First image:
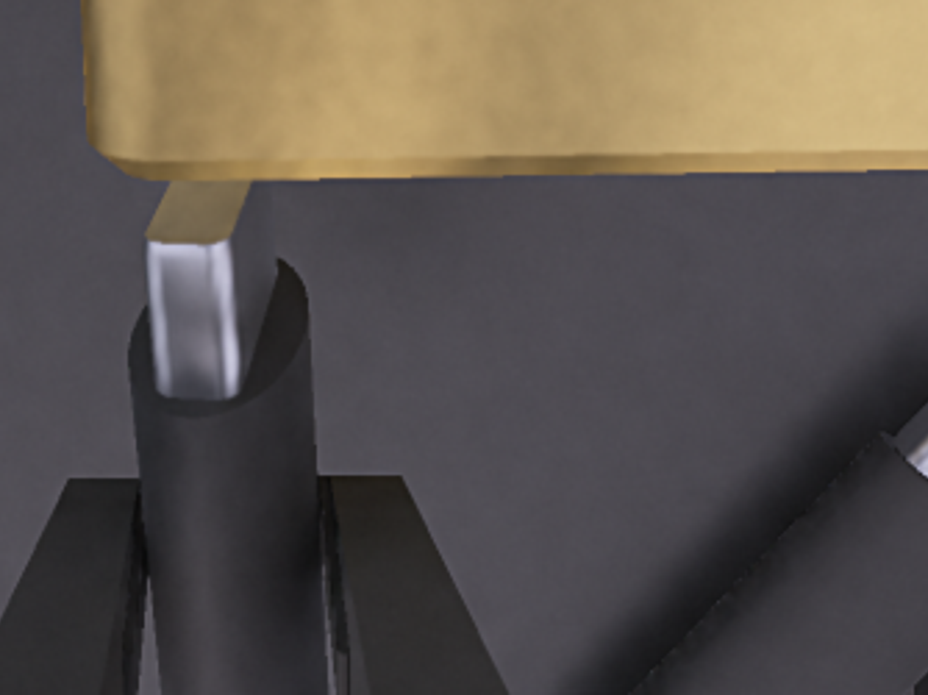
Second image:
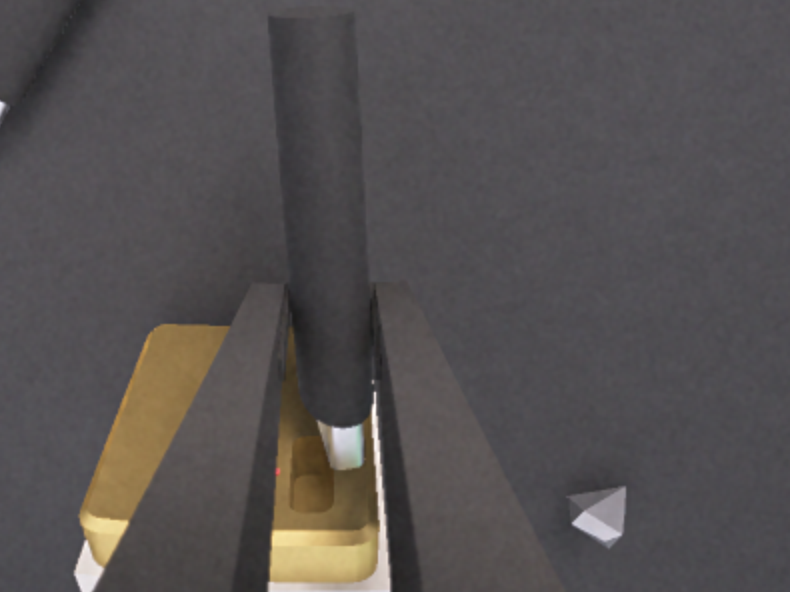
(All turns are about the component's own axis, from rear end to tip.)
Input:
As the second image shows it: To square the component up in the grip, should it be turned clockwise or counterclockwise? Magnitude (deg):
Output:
clockwise, 11°
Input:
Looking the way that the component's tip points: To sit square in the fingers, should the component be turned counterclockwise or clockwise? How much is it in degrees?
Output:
clockwise, 11°
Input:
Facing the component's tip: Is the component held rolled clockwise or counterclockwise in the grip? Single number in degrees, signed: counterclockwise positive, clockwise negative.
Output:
-11
